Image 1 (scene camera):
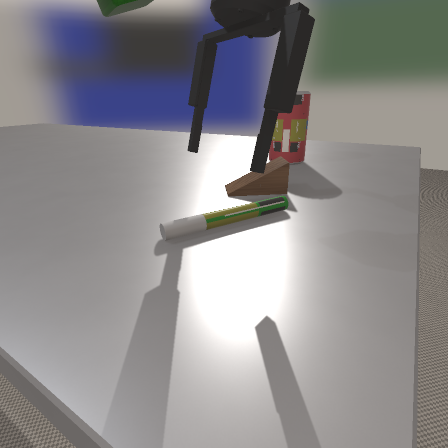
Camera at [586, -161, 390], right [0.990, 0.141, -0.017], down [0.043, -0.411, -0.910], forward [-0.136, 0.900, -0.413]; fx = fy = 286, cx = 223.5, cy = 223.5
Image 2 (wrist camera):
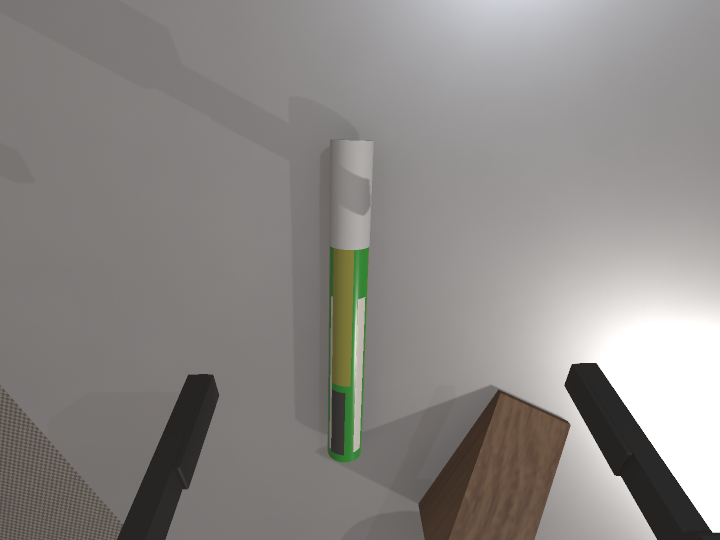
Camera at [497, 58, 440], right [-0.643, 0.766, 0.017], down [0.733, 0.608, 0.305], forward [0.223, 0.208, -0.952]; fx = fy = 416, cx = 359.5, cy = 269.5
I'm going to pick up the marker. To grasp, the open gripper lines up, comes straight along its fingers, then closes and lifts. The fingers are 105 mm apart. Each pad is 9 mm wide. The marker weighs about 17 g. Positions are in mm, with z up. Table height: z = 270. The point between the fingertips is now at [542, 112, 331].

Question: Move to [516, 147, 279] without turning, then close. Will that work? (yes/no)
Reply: no

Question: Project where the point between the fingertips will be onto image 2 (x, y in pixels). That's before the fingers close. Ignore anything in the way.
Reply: [486, 315]

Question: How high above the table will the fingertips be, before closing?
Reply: 9 mm
